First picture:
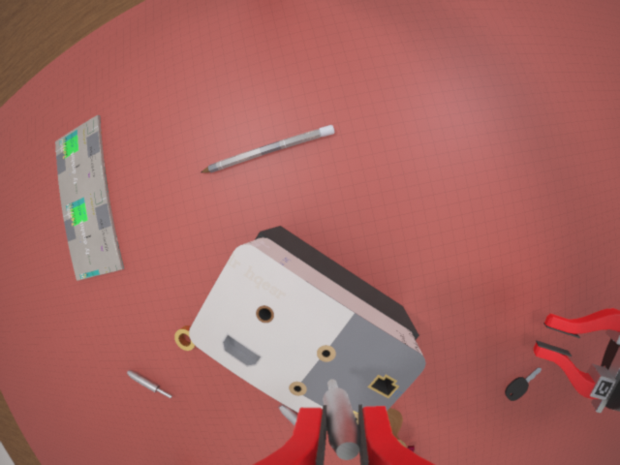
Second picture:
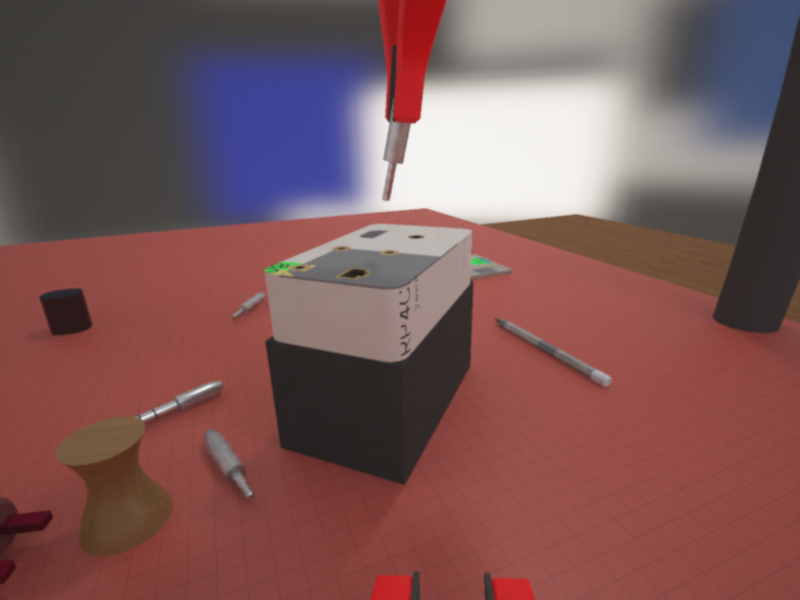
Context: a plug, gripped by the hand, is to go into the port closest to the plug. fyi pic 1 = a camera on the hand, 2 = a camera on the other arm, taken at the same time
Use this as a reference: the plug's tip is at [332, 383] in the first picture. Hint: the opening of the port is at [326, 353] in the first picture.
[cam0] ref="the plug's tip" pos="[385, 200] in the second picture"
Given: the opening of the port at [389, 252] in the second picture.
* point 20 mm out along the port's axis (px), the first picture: [323, 372]
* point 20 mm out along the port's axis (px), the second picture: [388, 212]
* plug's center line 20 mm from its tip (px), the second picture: [394, 157]
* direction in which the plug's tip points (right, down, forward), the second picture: [-0.20, 0.89, 0.42]
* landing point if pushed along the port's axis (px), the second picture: [387, 254]
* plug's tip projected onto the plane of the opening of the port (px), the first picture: [334, 356]
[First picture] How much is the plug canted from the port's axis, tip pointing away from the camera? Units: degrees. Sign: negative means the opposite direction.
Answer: 12
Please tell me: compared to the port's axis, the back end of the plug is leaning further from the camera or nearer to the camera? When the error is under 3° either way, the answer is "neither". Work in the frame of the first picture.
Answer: nearer
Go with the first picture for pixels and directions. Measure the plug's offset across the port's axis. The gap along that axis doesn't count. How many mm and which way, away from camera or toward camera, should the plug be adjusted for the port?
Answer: 1.2 mm toward the camera.
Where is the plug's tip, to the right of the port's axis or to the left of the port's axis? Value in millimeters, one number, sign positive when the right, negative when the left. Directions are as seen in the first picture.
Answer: 4.4
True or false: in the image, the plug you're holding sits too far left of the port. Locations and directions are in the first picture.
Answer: False
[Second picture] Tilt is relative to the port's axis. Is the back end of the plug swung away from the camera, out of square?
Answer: No
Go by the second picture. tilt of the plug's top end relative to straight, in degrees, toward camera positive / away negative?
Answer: +5°
